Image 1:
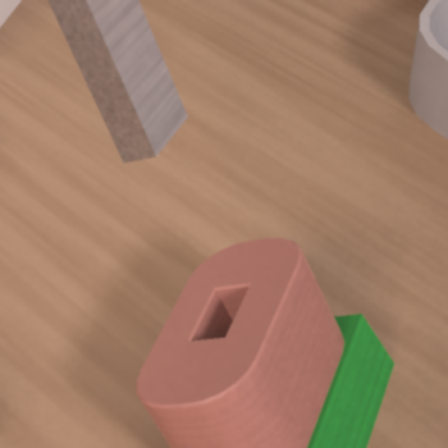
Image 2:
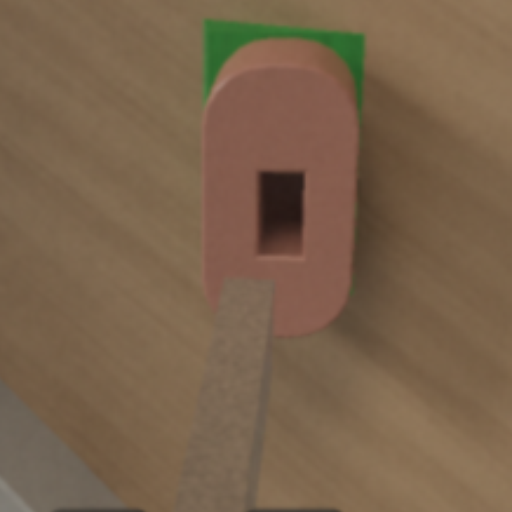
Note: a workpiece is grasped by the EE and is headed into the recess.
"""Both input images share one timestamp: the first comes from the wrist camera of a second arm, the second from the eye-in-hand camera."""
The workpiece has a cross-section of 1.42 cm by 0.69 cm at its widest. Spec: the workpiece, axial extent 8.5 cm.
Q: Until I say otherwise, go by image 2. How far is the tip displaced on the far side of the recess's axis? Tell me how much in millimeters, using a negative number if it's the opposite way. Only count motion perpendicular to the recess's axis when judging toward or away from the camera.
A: +4

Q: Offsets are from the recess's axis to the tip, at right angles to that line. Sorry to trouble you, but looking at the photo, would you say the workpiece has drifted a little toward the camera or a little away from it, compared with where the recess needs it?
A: away
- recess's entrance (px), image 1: [219, 311]
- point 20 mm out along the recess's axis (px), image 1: [175, 231]
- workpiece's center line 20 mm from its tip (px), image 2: [236, 398]
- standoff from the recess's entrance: 37 mm
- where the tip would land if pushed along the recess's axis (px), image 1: [240, 296]
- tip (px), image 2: [248, 323]
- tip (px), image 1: [156, 139]
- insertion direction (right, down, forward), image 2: [0.10, -0.38, 0.92]
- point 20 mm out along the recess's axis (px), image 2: [276, 256]

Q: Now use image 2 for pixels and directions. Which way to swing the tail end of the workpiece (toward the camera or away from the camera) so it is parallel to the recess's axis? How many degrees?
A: 5 degrees toward

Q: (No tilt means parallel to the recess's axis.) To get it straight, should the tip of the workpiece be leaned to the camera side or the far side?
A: Lean it 5° to the far side.
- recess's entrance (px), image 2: [281, 215]
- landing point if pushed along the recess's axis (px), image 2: [261, 237]
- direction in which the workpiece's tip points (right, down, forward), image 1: [0.40, 0.78, 0.48]
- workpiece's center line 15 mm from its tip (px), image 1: [122, 63]

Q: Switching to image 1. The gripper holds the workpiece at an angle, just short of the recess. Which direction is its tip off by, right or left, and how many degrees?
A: Left, 4 degrees

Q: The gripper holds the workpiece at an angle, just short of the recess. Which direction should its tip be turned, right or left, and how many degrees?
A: Right, 4 degrees
